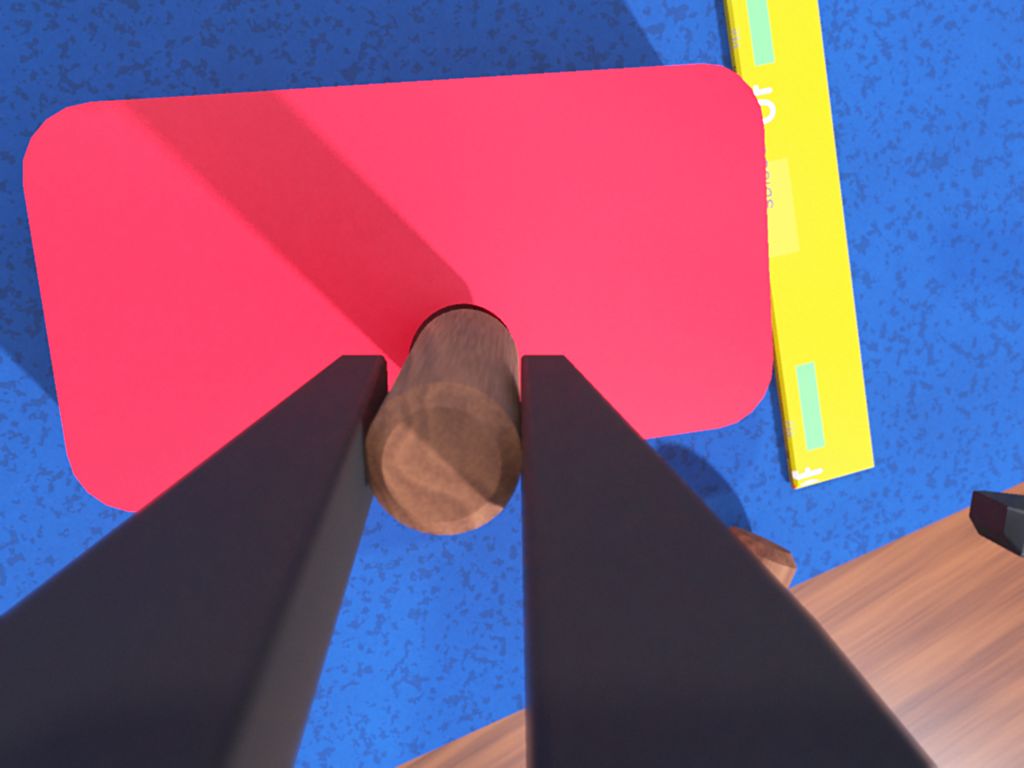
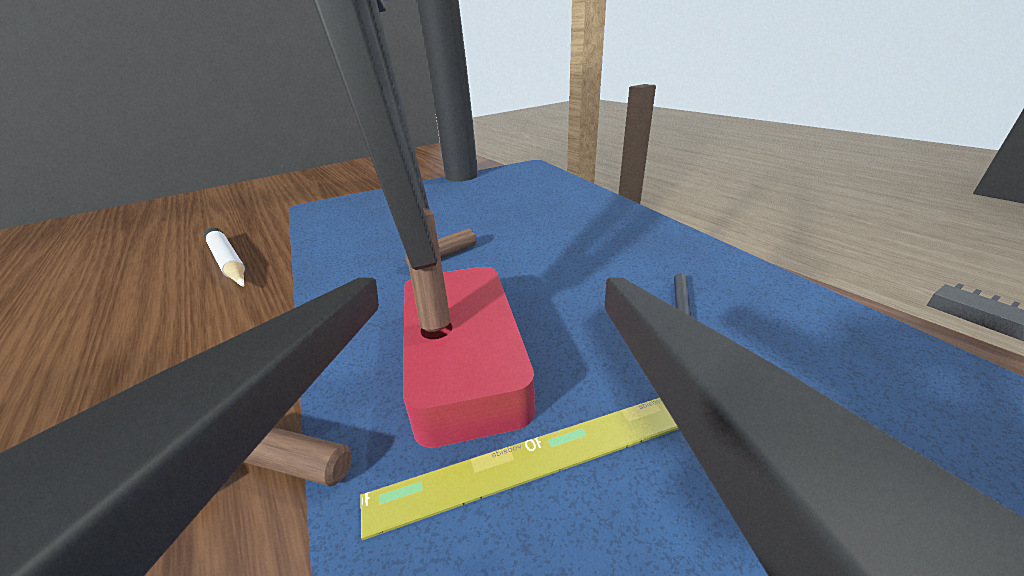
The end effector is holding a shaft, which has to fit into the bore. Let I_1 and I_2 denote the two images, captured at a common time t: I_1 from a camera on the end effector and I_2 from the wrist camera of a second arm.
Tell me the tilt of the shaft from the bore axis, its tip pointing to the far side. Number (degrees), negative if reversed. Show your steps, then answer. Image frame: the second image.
Tip at [436, 326]
20 mm back along its center line: [429, 289]
If it were straight, that would be at [429, 293]
The difference has a component of 5.7 px to the far side
At about 1.1 px/mm, that's 5.7 / 1.1 = 5.2 mm
Its back end leans asin(5.2 / 20) = 15° that way, so its tip points to the near side
Answer: -15
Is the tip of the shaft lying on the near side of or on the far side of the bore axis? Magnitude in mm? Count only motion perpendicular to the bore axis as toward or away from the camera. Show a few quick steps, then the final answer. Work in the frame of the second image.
The second image: tip at [436, 326], bore at [436, 329]
The first image: tip at [466, 359], bore at [462, 358]
Let g be the gap along the axis, d the offset away from the second image's camera, and s the offset to the right in the second image
s ≈ 0.0 mm
In the second image it looks 1.2 mm out along the axis: 0.79 g + 0.61 d = 1.2
In the first image it looks 0.5 mm out along the axis: 0.26 g - 0.7 d - 0.66 s = 0.5
Solving: g = 1.6 mm, d = -0.1 mm
Answer: 0.1 mm to the near side
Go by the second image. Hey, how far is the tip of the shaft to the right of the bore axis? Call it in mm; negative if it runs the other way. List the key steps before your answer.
Tip at [436, 326], bore at [436, 329]
Gap along the axis ≈ 1.6 mm
Pushed straight in, it lands at [436, 329]
Its miss has a component of 0.0 px left
Scale that way ≈ 2.02 px/mm
Offset = 0.0 / 2.02 = 0.0 mm
Answer: 0.0
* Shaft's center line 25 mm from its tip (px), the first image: [458, 394]
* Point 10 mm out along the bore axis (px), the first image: [478, 368]
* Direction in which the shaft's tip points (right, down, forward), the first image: [0.00, -0.19, 0.98]
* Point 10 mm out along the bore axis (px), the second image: [433, 313]
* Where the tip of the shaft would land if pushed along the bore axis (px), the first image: [463, 358]
